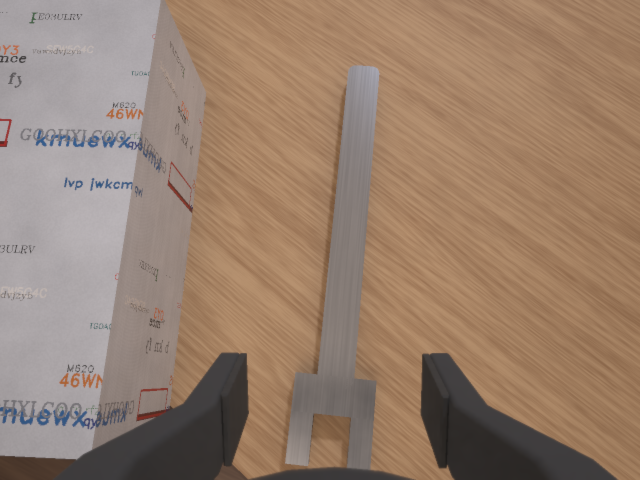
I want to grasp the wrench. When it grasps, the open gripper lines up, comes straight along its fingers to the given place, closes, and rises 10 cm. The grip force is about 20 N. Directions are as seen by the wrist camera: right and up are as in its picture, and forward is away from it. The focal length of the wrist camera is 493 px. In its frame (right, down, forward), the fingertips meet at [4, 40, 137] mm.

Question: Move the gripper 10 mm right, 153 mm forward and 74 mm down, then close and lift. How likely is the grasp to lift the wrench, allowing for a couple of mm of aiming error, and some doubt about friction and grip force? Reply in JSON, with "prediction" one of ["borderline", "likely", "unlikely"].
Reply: {"prediction": "unlikely"}
